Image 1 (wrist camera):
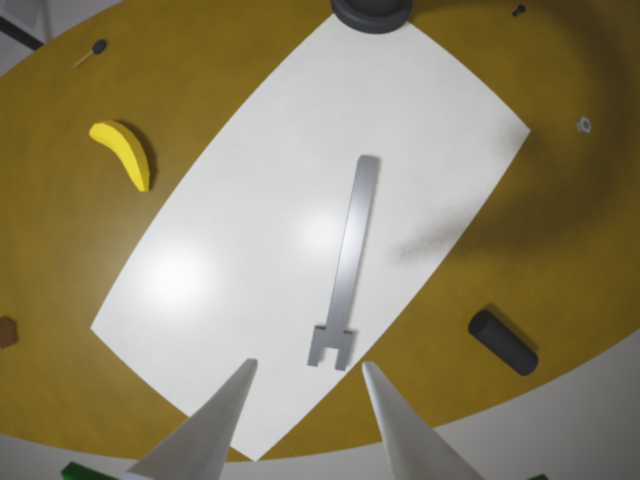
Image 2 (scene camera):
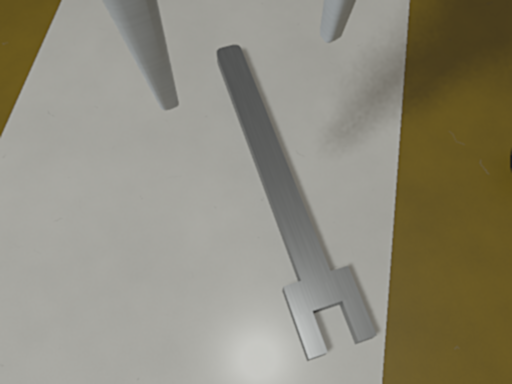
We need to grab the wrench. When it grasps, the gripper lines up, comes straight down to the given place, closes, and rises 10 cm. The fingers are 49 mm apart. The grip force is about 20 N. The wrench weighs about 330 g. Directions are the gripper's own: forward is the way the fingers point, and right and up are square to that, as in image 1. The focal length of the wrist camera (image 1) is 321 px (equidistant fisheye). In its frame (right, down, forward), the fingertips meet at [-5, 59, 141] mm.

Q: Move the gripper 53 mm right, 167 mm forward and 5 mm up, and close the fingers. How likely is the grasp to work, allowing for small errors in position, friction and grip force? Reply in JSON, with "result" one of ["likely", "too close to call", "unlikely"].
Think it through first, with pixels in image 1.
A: Open fingertips: [342, 287] and [391, 287]
Their height above the table: -4 mm
Way in: a finger hits the wrench at [339, 292].
Answer: {"result": "unlikely"}
